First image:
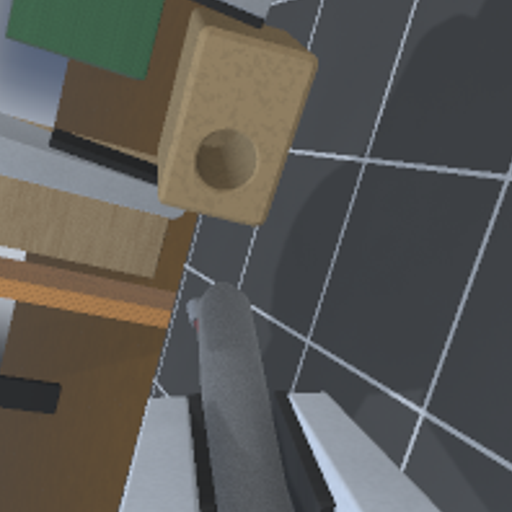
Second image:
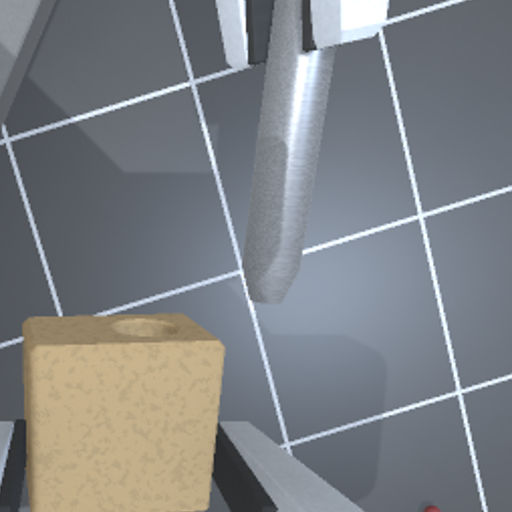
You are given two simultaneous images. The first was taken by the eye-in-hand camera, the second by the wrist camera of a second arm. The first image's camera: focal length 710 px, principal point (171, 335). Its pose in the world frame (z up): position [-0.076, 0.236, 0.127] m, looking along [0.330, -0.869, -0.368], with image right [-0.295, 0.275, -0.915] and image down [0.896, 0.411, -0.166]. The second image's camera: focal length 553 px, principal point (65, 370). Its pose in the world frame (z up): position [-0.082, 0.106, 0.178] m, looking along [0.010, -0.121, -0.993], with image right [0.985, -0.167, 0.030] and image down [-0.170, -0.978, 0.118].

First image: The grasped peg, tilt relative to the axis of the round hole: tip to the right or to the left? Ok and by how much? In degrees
1 degree right
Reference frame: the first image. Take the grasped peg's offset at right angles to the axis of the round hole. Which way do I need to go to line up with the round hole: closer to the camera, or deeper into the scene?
Closer to the camera.
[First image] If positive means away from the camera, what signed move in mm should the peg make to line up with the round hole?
-28 mm
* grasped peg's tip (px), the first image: (221, 295)
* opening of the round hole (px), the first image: (226, 162)
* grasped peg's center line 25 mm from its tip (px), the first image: (229, 354)
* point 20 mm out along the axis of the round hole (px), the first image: (236, 194)
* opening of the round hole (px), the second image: (145, 327)
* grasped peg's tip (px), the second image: (265, 300)
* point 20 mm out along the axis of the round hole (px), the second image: (151, 222)
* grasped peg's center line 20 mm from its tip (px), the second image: (279, 202)
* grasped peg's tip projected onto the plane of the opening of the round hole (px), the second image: (263, 315)
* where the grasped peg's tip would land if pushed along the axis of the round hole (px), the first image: (220, 288)
